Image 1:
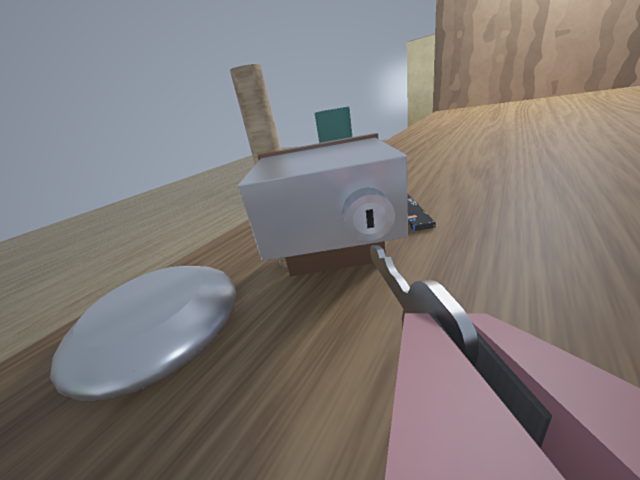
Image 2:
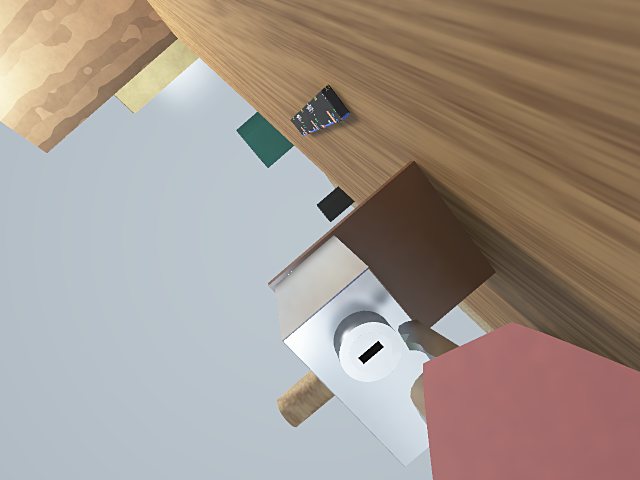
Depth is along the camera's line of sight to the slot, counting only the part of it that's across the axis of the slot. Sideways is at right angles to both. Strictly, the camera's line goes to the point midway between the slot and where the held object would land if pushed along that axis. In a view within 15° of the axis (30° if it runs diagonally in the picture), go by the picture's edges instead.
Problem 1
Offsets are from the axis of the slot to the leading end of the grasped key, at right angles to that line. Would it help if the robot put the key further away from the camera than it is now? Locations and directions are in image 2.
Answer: Yes
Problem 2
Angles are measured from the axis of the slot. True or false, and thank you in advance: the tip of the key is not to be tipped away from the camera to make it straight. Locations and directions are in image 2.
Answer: True
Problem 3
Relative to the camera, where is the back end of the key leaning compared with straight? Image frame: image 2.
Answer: Toward the camera
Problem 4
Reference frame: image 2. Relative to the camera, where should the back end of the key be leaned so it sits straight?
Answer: Away from the camera
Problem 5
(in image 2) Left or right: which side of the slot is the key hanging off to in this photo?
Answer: right
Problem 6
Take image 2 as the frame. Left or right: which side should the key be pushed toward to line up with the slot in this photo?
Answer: left
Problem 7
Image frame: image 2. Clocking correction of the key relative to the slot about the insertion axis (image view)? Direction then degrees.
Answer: CCW 11 deg
